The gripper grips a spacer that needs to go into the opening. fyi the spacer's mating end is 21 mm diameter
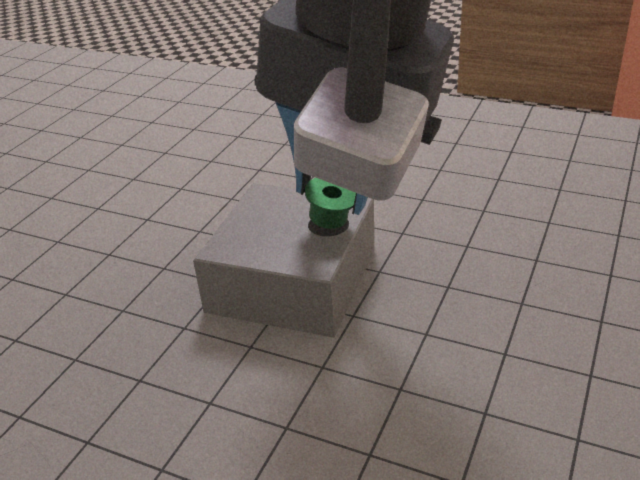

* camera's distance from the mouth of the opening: 39.4 cm
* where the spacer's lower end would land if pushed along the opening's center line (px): (328, 224)
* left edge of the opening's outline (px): (307, 225)

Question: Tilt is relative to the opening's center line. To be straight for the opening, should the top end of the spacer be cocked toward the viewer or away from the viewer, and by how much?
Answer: Away from the viewer, 7°

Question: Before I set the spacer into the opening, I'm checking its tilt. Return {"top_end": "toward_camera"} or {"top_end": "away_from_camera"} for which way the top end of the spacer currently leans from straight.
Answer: {"top_end": "toward_camera"}
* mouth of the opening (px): (328, 224)
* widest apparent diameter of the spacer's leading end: 39 px
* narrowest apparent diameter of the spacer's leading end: 25 px

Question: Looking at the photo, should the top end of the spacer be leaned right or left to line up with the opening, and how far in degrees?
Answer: Left, 10°

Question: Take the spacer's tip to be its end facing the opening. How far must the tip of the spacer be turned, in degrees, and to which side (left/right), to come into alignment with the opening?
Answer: 10 degrees, right
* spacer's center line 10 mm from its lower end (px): (330, 201)
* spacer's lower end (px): (328, 215)
